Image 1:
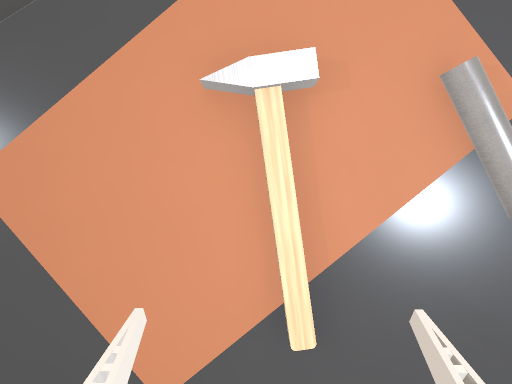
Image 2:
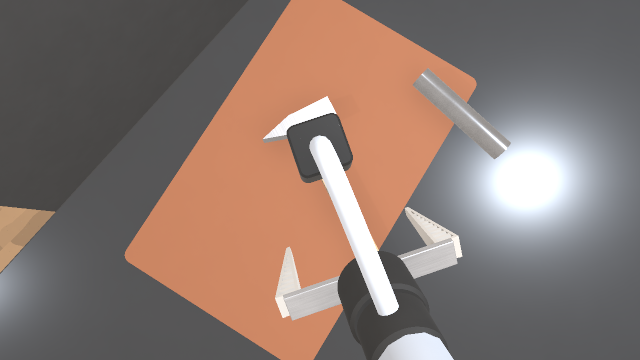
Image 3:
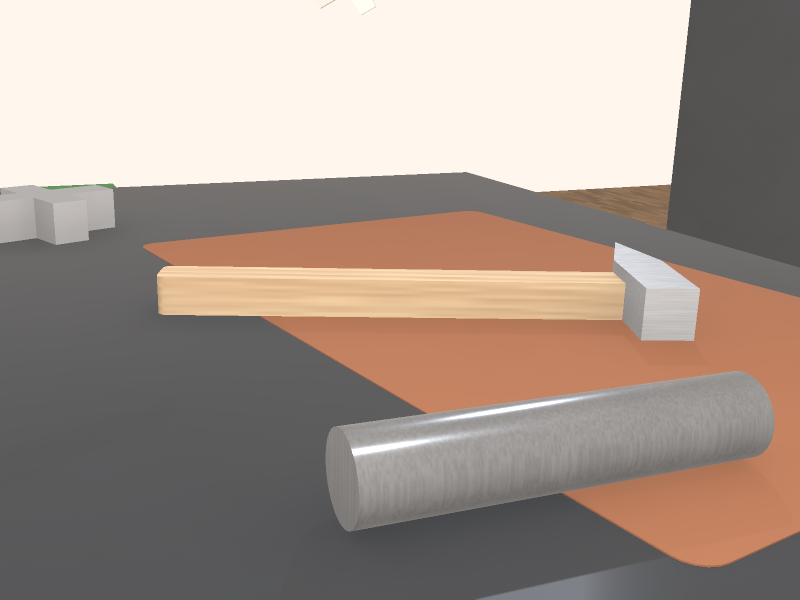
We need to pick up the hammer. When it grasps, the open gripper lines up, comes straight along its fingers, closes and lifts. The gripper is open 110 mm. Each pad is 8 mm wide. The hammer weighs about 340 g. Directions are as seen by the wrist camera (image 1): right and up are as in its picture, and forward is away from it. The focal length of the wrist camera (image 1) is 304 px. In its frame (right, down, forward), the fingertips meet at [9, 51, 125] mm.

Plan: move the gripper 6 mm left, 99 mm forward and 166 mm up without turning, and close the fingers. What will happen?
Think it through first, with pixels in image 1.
Open fingertips: [185, 35] and [334, 36]
Their height above the table: 28 mm
Way in: clear.
Between the pads: nothing. They close 6 mm to the side of it.
Answer: The fingers miss it, and close on air.

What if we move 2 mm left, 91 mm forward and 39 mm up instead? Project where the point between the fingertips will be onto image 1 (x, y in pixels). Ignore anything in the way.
[266, 209]

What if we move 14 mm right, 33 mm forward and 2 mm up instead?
[300, 285]

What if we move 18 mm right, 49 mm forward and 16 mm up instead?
[302, 253]

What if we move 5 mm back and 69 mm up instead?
[279, 146]
